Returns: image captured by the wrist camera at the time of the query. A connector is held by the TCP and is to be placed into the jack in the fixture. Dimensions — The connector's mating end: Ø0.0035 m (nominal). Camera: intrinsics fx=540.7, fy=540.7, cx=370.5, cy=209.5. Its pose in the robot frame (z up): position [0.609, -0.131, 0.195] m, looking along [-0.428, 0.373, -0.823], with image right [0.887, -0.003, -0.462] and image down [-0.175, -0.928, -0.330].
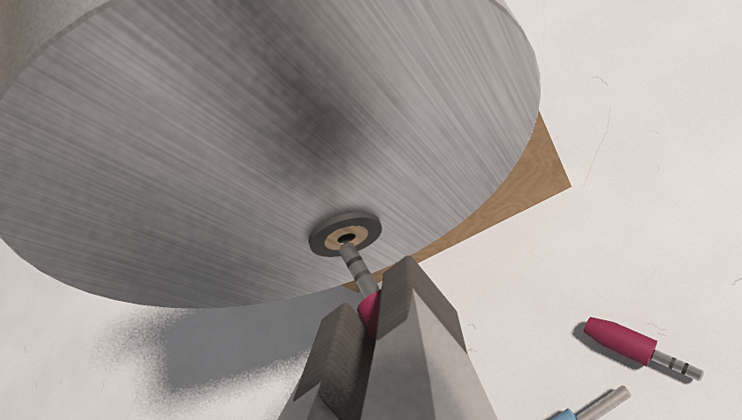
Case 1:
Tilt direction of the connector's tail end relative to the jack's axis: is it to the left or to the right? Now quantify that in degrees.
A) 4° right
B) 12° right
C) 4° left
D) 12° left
B

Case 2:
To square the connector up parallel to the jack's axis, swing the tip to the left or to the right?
Right

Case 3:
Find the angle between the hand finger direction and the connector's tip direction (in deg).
52

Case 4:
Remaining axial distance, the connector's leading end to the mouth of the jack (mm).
1.8 mm

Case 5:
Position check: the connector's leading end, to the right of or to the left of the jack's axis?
Left

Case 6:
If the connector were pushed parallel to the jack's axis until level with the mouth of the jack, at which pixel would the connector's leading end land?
(342, 238)

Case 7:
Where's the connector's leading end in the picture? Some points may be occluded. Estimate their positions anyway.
(345, 245)

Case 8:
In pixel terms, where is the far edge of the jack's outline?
(347, 242)

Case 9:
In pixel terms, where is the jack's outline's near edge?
(345, 233)

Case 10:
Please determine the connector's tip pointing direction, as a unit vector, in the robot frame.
[-0.49, 0.87, 0.05]

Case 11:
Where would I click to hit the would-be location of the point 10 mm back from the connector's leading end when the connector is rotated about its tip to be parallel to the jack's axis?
(357, 288)

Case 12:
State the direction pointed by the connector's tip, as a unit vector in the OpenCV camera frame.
[-0.46, -0.74, 0.49]

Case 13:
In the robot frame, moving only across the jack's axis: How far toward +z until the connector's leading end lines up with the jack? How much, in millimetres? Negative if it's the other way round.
-0.7

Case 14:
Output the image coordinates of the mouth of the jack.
(346, 238)

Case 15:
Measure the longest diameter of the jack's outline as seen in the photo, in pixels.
20

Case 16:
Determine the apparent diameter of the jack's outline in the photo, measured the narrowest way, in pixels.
9
